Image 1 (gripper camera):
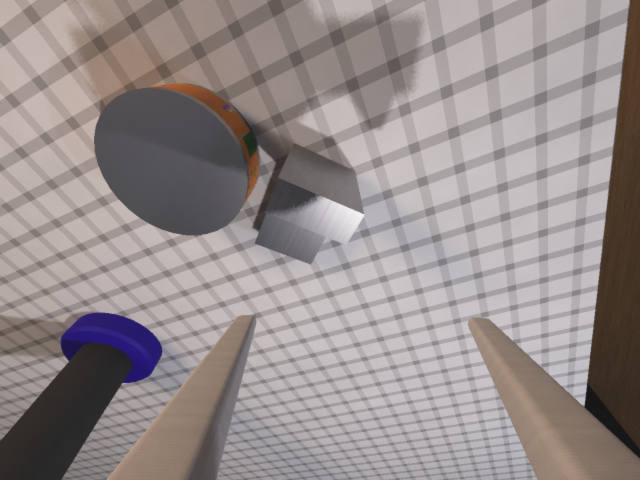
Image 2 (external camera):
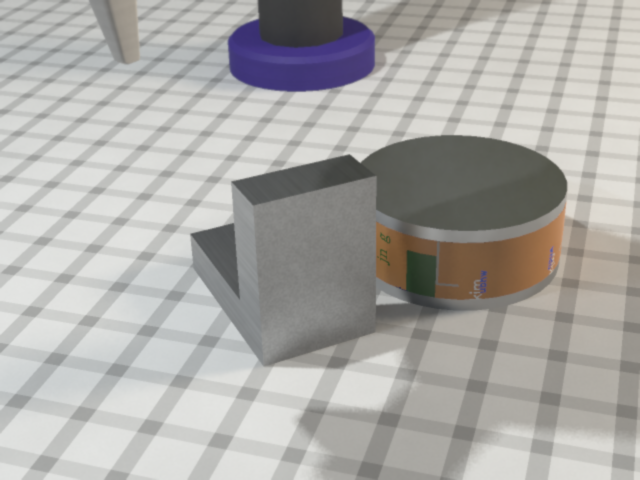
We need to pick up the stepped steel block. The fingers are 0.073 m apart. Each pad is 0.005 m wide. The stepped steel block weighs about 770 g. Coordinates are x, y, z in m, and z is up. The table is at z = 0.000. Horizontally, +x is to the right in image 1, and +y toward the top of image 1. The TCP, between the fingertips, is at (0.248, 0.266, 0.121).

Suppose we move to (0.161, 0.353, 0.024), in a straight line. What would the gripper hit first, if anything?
Nothing

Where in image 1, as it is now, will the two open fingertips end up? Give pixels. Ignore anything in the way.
(101, 35) and (250, 30)
